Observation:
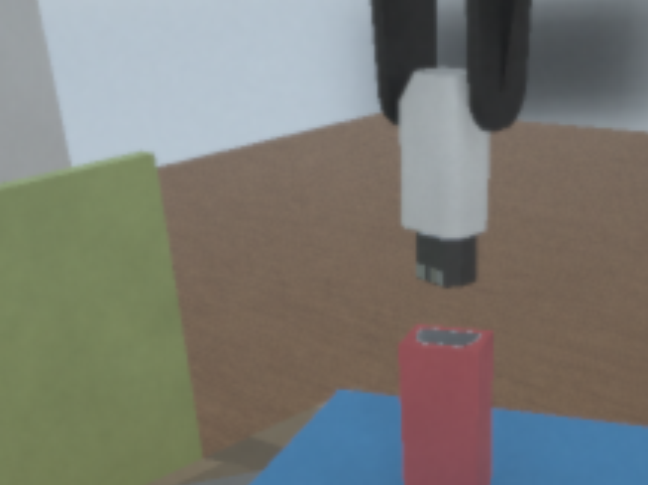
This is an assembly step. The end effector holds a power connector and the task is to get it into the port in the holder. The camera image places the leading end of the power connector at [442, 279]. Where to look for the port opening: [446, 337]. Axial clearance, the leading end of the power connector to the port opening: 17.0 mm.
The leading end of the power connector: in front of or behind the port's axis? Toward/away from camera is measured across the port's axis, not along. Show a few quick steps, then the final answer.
Bottom at [442, 279], port at [446, 337]
Gap along the axis ≈ 17.0 mm
Pushed straight in, it lands at [443, 344]
Its miss has a component of 7.0 px toward the viewer
Scale that way ≈ 1.54 px/mm
Offset = 7.0 / 1.54 = 4.5 mm
Answer: in front
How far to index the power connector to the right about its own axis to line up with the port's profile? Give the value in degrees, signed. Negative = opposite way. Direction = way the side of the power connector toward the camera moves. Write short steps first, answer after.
Across its bottom, its midline runs from [429, 283] to [455, 275]
Matched to the port, that would run from [437, 284] to [447, 273]
So it's rolled about 31° to the left
Answer: 31
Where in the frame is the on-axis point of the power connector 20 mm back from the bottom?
[443, 195]
